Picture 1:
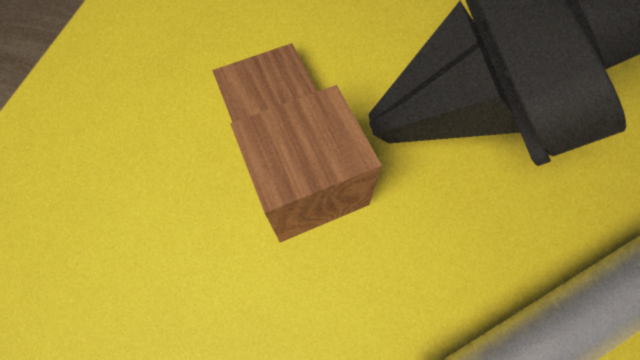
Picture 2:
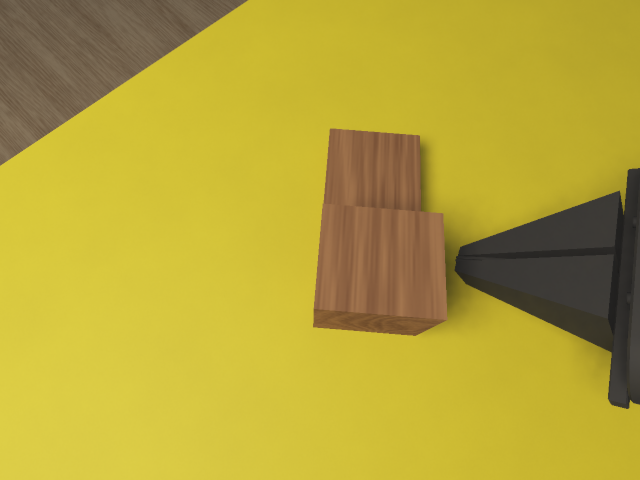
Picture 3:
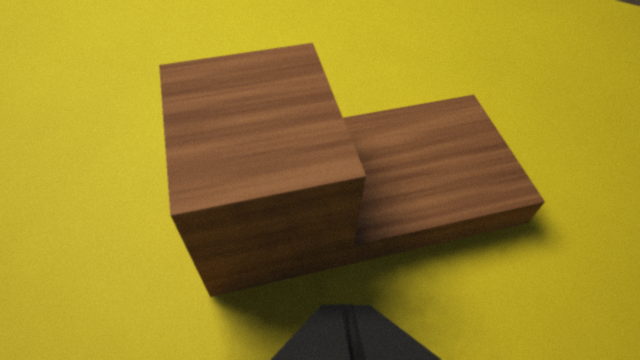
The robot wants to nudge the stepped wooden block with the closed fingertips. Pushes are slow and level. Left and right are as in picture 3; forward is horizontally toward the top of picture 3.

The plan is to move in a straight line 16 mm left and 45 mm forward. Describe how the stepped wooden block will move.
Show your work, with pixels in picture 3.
The push goes from (344, 329) to (297, 204).
In picture 3, it goes mostly up.
The center of mass is at (311, 171). Projected to the push's height, it's at (310, 191).
The push's line passes left of the center of mass.
Pushing up, left of the center of mass, turns it clockwise.
Answer: It slides, and turns clockwise by about 20° (seen from above).
